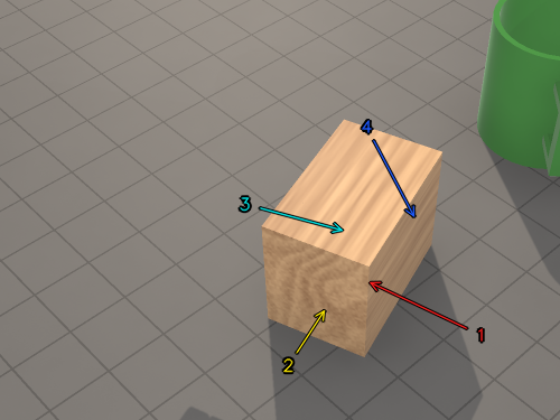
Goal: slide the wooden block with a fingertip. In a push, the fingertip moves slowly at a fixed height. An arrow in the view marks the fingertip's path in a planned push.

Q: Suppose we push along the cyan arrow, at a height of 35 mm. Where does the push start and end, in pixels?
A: From [260, 208] to [341, 230]

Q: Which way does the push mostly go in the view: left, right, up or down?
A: right

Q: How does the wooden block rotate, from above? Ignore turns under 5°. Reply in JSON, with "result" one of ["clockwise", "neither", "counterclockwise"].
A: {"result": "neither"}
